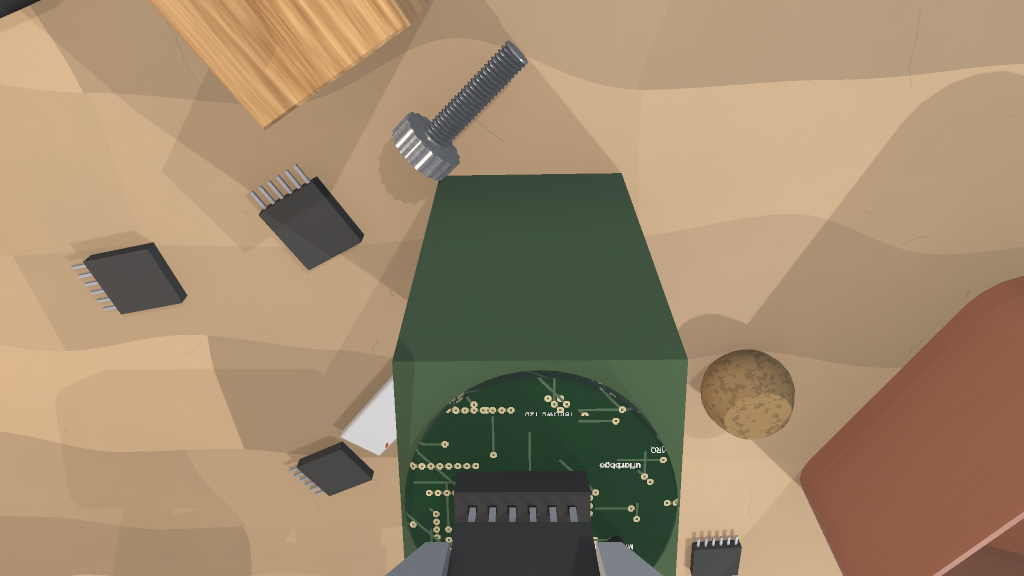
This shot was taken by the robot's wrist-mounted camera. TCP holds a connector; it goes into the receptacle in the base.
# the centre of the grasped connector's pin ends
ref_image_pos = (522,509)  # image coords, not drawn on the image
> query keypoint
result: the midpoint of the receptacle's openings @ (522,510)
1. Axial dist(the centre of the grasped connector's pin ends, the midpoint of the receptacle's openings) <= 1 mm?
Yes
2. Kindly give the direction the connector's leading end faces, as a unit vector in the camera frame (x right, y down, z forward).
[0.02, -0.23, 0.97]
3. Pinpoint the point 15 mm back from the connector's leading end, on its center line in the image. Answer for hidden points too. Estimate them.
(523,568)
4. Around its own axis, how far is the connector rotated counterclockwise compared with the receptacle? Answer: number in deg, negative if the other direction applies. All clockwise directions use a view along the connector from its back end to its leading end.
0
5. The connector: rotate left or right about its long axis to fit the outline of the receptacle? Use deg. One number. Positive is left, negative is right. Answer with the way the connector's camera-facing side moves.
0
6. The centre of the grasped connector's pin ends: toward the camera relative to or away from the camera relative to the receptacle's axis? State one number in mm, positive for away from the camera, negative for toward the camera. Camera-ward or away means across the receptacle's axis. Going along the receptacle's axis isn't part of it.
-0.1
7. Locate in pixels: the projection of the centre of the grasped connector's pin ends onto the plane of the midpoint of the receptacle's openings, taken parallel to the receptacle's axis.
(522,509)
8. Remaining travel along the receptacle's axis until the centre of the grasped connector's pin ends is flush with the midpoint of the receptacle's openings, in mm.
0.2 mm
